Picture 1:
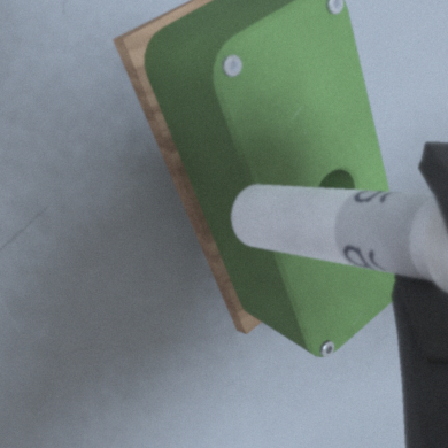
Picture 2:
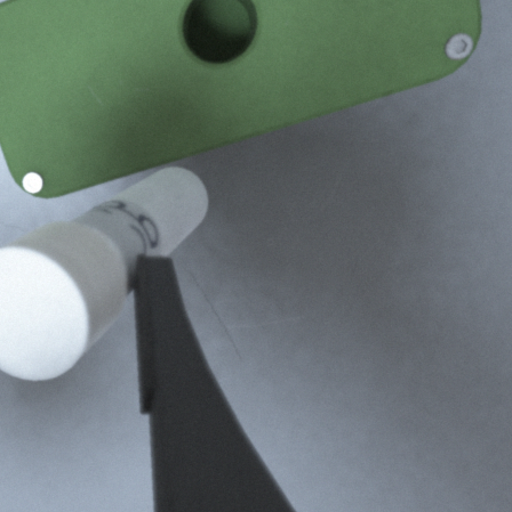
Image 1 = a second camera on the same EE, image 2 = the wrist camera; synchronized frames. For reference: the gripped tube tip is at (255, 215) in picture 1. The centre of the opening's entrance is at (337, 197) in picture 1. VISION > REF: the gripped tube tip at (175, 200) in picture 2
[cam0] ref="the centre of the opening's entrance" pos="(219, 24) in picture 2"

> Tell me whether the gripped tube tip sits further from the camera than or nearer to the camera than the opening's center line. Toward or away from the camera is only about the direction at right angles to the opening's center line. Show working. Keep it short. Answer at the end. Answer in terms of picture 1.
Leading end at (255, 215), opening at (337, 197)
Gap along the axis ≈ 9.2 mm
Pushed straight in, it lands at (232, 205)
Its miss has a component of 93.8 px nearer to the camera
Scale that way ≈ 2.68 px/mm
Offset = 93.8 / 2.68 = 35.0 mm
Final answer: Nearer

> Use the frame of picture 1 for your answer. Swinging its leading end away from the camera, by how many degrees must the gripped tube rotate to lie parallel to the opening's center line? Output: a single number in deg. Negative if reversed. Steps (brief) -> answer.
If it were straight, the gripped tube would be seen about 42° from end-on
It's seen about 36° from end-on
Its rear end leans 42 - 36 = 6° nearer to the camera, so its leading end points further from the camera
Final answer: -6

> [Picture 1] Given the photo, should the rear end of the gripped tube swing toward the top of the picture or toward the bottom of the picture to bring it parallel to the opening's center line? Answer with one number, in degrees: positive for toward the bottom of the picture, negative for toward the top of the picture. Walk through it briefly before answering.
Leading end at (255, 215)
50 mm back along its center line: (416, 235)
If it were straight, that would be at (419, 288)
The difference has a component of 49.1 px toward the top of the picture
At about 5.48 px/mm, that's 49.1 / 5.48 = 9.0 mm
Its rear end leans asin(9.0 / 50) = 10° that way, so its leading end points toward the bottom of the picture
Final answer: 10
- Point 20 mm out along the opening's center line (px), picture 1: (391, 216)
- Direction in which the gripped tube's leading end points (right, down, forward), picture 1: [-0.54, -0.07, 0.84]
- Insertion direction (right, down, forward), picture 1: [-0.57, -0.27, 0.77]
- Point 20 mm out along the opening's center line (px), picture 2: (220, 21)
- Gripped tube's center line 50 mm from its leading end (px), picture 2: (92, 263)
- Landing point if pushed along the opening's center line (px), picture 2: (177, 192)

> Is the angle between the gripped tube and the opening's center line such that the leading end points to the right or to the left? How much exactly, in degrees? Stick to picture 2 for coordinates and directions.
Right, 12°

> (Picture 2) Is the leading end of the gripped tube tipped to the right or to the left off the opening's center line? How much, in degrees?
Right, 12°
